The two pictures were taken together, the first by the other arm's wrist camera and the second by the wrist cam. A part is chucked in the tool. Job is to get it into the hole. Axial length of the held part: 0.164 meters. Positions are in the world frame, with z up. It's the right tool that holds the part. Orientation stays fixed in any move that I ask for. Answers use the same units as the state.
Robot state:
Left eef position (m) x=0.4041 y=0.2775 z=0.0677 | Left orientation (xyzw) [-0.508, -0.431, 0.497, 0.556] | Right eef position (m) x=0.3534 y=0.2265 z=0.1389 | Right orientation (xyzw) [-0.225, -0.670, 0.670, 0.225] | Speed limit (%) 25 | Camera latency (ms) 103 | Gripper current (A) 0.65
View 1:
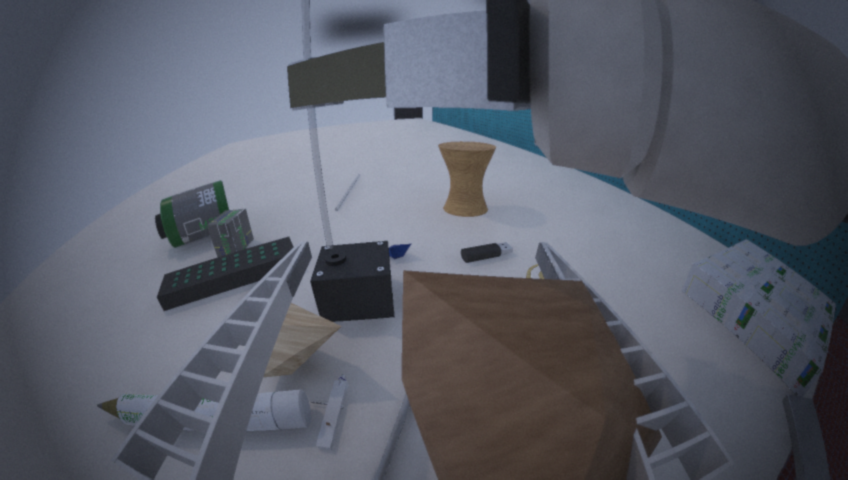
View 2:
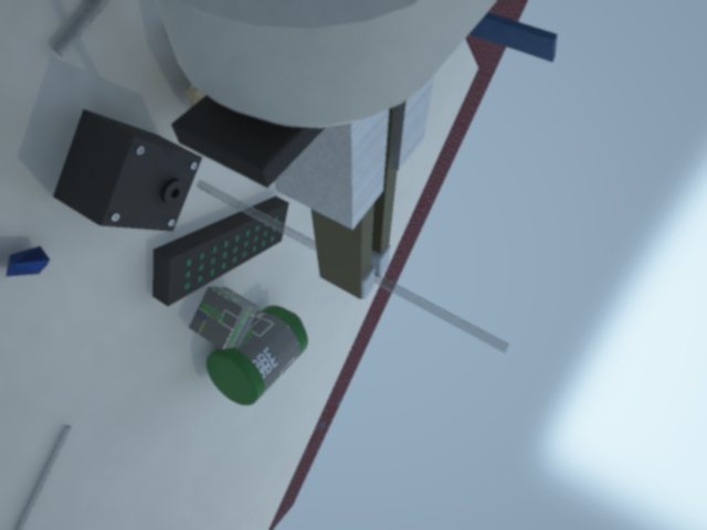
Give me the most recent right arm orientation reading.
[-0.225, -0.670, 0.670, 0.225]

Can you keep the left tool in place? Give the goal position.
x=0.4041 y=0.2775 z=0.0677
